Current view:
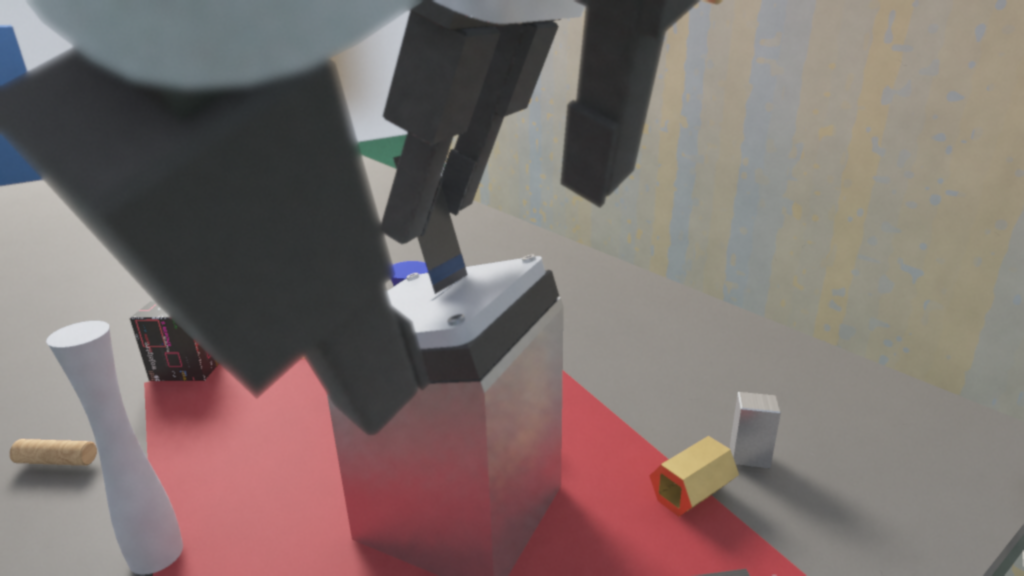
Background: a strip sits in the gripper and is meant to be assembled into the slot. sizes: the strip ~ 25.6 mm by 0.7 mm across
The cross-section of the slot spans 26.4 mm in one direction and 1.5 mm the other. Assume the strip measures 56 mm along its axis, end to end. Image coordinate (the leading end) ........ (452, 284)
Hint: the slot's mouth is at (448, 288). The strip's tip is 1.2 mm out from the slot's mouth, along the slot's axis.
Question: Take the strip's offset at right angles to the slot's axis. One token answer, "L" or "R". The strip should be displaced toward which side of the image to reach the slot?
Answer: L
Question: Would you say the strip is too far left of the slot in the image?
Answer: No
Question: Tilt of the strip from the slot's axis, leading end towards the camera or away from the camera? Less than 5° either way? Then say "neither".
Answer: neither
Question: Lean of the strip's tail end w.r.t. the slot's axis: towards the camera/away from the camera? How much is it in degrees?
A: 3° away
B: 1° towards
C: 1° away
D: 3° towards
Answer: A
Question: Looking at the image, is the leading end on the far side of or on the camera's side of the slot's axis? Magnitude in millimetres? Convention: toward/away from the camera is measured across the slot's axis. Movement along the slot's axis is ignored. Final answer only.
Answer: Camera's side, 0.4 mm
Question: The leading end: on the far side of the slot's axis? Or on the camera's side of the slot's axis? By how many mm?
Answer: Camera's side, 0.4 mm
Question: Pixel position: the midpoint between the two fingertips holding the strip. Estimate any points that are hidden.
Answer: (428, 218)
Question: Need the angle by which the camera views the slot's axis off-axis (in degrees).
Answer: 76°
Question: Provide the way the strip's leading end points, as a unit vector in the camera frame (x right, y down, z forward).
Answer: [0.26, 0.94, 0.22]
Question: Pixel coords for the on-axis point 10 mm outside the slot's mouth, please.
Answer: (440, 266)
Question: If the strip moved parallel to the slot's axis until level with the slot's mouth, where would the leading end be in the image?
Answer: (452, 286)
